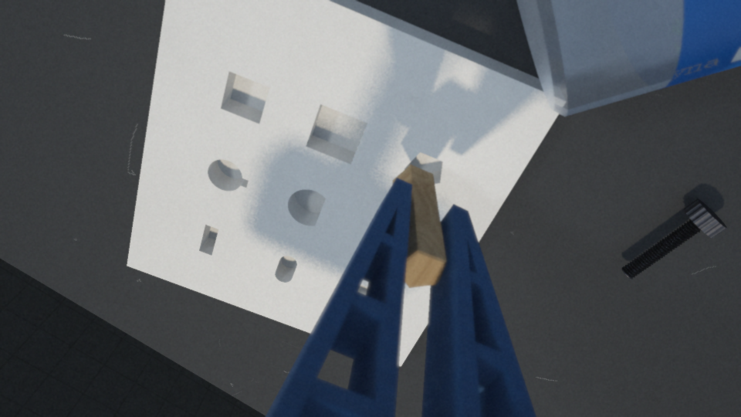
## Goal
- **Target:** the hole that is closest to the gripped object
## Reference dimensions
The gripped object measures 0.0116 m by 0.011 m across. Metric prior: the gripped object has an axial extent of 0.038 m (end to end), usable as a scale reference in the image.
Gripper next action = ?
Swing the gripped object's rear end 7° to the left and 3° toward the viewer, pivoting on its tip. Turn it 5° anticlockwise, as seen from its rear end. Move the gripped object 3 mm to the right and 2 mm away from the viewer. Then push it straight in.
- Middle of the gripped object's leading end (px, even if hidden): [413, 181]
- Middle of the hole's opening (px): [424, 170]
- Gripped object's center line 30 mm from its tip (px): [419, 249]
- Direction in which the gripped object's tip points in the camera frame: [0.02, -0.58, 0.82]
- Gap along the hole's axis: 11 mm
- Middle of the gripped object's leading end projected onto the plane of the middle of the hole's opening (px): [416, 163]
